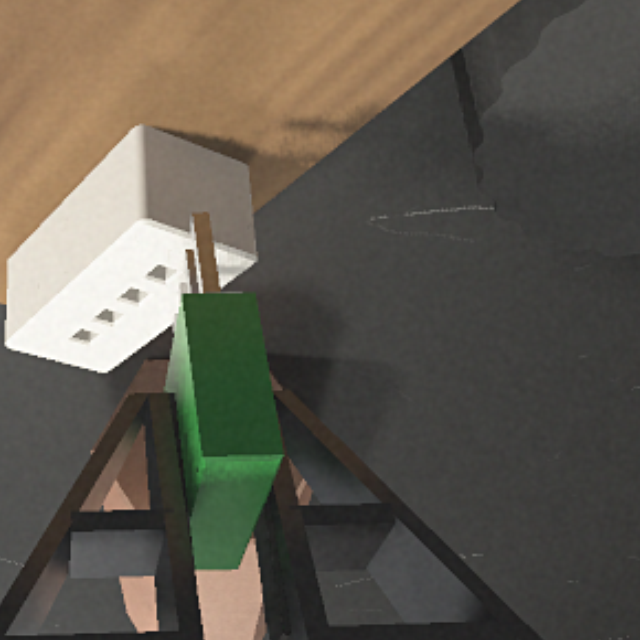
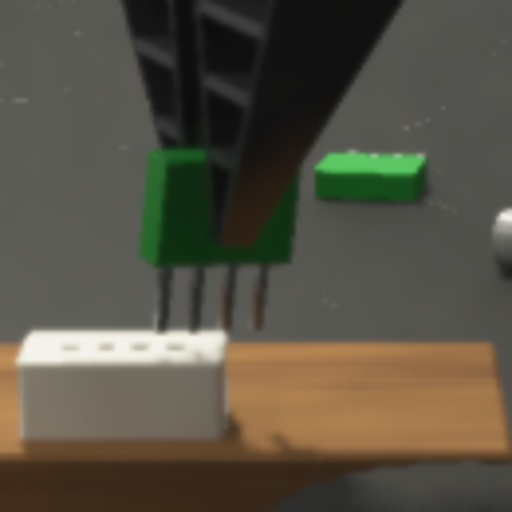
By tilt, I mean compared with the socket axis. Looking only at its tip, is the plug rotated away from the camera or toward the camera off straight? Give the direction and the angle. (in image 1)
Away from the camera, 6°

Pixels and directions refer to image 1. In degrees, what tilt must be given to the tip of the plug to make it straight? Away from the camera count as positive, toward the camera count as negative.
-6°

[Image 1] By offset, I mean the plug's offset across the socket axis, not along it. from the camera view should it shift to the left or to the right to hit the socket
to the left

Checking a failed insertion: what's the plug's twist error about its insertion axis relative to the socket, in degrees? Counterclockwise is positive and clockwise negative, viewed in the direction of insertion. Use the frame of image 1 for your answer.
28°

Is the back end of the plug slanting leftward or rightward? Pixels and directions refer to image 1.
It slants rightward.

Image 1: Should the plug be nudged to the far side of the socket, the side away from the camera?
Yes

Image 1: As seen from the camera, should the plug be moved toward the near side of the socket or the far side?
far
